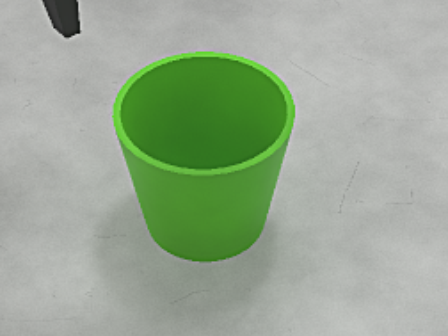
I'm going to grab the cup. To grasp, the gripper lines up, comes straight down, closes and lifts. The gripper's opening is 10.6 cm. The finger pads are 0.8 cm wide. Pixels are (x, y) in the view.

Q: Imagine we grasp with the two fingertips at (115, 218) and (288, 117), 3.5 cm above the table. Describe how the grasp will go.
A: It's held firmly, and lifts cleanly.
